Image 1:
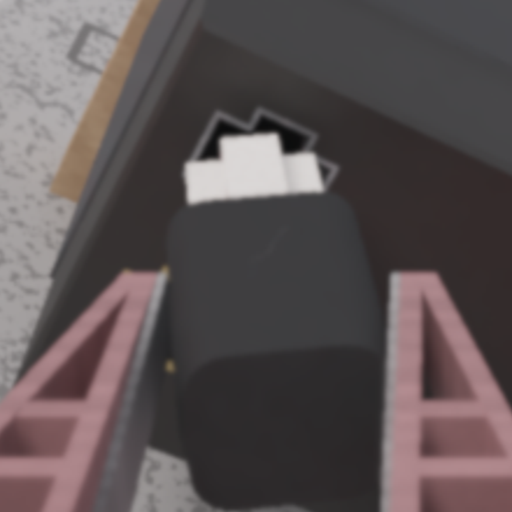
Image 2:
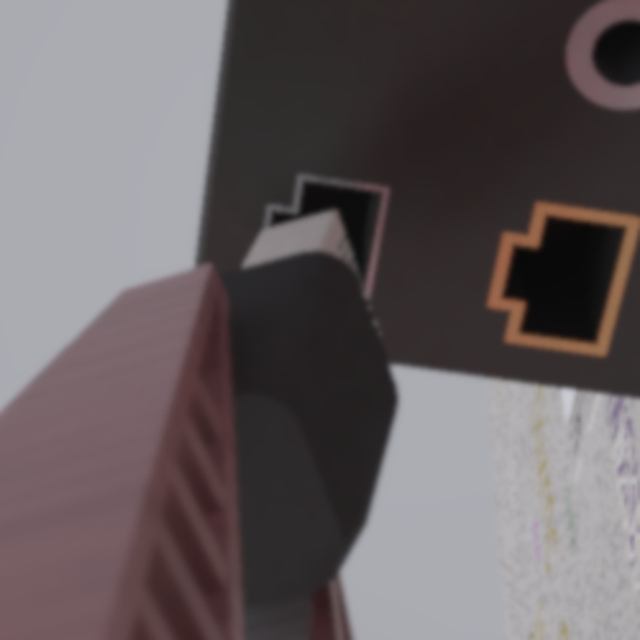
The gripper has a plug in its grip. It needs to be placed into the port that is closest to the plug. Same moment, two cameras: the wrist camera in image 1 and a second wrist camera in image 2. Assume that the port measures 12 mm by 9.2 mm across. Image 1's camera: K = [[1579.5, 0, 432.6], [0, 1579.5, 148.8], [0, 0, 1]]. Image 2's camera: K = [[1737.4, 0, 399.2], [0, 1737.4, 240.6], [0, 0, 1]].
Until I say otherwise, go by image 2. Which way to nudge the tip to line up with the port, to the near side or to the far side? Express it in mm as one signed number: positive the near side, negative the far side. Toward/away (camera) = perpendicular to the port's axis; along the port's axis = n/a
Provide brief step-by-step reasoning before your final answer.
Image 2: tip at [322, 281], port at [333, 246]
Image 1: tip at [251, 189], port at [260, 170]
Let g be the gap along the axis, d the offset away from image 2's camera, and s the offset to the right in image 2
s ≈ -0.7 mm
In image 2 it looks 3.0 mm out along the axis: 0.48 g + 0.88 d = 3.0
In image 1 it looks 1.9 mm out along the axis: 0.5 g - 0.17 d + 0.85 s = 1.9
Solving: g = 5.2 mm, d = 0.6 mm
Answer: 0.6
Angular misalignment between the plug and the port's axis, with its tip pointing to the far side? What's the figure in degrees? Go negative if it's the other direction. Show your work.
Tip at [322, 281]
30 mm back along its center line: [252, 444]
If it were straight, that would be at [305, 498]
The difference has a component of 46.4 px to the near side
At about 11.84 px/mm, that's 46.4 / 11.84 = 3.9 mm
Its tail end leans asin(3.9 / 30) = 7° that way, so its tip points to the far side
Answer: 7
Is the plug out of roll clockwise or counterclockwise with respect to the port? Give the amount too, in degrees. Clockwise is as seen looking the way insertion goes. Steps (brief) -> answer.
Across its tip, its midline runs from [273, 294] to [371, 268]
Matched to the port, that would run from [271, 270] to [373, 292]
So it's rolled about 28° counterclockwise
Answer: Counterclockwise, 28 degrees
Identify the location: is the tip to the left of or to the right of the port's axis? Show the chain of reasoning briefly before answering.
Tip at [322, 281], port at [333, 246]
Gap along the axis ≈ 5.1 mm
Pushed straight in, it lands at [324, 251]
Its miss has a component of 8.0 px left
Scale that way ≈ 11.54 px/mm
Offset = 8.0 / 11.54 = 0.7 mm
Answer: Left
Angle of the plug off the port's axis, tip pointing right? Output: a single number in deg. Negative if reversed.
7
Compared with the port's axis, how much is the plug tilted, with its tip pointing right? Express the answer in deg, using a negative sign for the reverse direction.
7
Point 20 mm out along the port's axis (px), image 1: [238, 286]
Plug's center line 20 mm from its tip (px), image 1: [268, 297]
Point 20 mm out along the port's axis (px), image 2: [324, 372]
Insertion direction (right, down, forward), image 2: [0.00, -0.48, 0.88]
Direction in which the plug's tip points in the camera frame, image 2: [0.12, -0.35, 0.93]
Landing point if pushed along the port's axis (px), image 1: [257, 162]
